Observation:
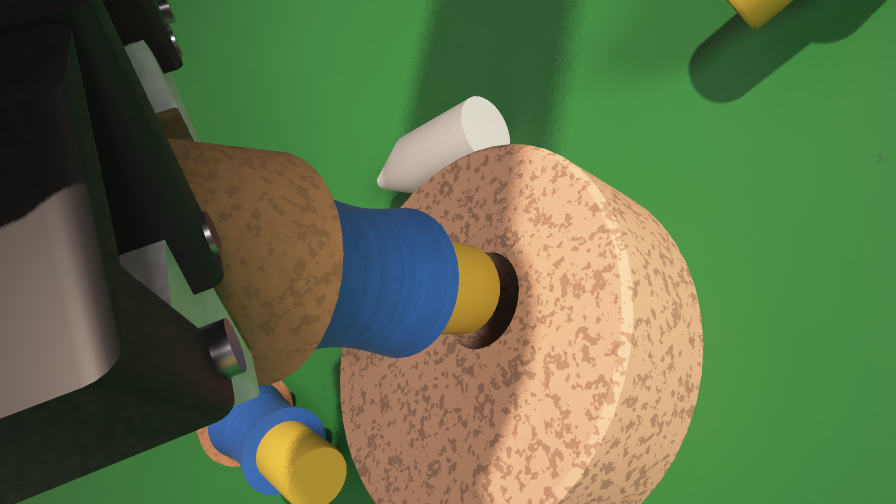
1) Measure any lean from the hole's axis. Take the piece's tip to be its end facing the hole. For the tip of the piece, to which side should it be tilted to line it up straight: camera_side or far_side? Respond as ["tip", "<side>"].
["tip", "camera_side"]
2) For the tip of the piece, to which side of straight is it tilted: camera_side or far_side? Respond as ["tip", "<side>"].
["tip", "far_side"]
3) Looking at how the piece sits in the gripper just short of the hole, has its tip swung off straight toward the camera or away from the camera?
Its tip has swung 15° away from the camera.
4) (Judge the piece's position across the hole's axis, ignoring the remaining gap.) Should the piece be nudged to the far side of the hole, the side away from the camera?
No
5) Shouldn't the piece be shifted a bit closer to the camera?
Yes
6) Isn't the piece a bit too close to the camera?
No
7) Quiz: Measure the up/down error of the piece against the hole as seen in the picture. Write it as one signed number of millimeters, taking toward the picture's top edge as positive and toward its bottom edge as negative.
+1.0 mm
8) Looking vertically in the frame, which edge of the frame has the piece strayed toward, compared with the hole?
The top edge
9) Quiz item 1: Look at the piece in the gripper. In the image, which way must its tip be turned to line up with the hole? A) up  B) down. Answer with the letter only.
B
